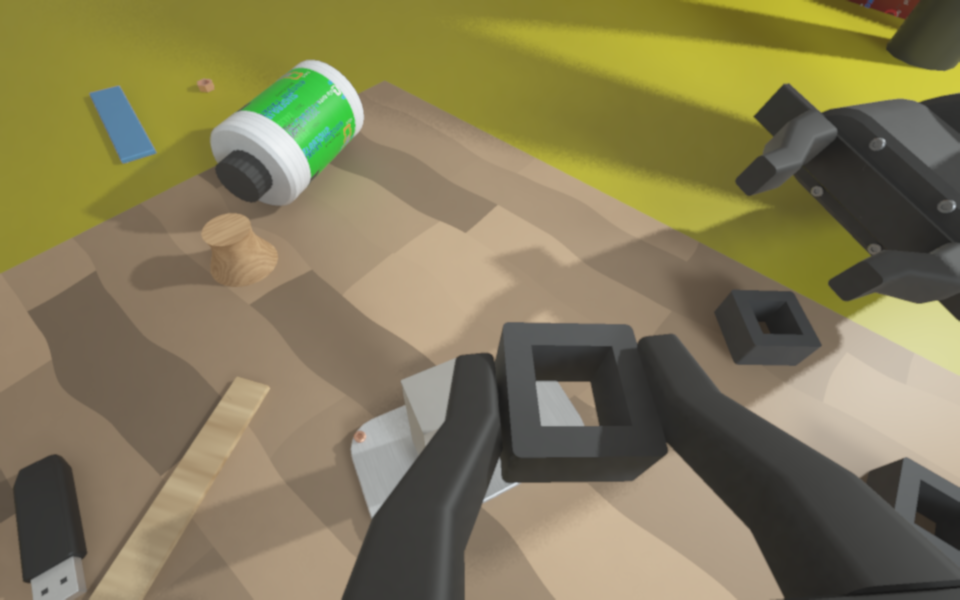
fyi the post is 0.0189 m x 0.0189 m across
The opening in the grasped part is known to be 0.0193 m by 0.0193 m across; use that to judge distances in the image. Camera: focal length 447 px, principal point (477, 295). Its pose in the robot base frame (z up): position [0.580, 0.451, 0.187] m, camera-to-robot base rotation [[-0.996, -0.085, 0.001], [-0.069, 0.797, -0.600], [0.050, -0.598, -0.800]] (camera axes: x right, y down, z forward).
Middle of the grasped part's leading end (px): (559, 416)
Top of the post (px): (440, 394)
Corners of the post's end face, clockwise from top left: (400, 380), (456, 357), (482, 408), (423, 434)
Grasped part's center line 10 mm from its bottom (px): (569, 399)
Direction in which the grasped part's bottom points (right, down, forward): [-0.08, 0.61, 0.79]
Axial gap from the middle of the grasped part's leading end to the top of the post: 20 mm
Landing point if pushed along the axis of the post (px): (546, 443)
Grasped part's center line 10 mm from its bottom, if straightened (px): (568, 400)
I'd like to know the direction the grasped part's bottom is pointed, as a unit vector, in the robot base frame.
[0.03, 0.02, -1.00]
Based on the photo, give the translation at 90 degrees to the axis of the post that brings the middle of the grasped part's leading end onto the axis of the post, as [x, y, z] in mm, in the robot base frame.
[31.9, -12.3, 0.0]
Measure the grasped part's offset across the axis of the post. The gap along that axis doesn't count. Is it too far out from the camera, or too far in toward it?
Too far in toward the camera, 8 mm.
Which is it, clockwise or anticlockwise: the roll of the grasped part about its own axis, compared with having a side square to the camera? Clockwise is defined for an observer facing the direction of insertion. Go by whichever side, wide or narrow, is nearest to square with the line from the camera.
Anticlockwise
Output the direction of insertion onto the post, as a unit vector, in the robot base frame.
[0.00, 0.00, -1.00]
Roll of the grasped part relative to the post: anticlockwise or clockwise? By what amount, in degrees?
24° clockwise
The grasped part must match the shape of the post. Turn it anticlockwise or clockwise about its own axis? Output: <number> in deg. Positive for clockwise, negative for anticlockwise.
-24
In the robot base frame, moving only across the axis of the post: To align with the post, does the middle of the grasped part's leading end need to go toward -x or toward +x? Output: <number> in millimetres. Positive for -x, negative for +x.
-32
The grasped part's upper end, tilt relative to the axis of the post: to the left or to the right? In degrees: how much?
2° right
